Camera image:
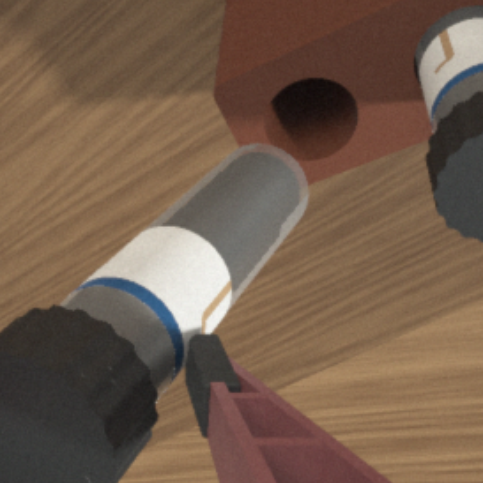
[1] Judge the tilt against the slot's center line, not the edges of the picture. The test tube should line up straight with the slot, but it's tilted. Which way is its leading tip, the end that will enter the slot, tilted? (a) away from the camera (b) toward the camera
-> a

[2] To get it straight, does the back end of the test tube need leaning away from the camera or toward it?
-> Away from the camera

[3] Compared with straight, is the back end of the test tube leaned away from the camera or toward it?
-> Toward the camera

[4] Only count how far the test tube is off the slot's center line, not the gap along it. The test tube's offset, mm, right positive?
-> -11 mm

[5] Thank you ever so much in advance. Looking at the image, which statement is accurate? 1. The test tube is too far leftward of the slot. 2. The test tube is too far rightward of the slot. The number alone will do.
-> 1

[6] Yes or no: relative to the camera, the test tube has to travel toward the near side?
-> No

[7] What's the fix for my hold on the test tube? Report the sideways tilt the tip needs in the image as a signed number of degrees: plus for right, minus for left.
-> -17°
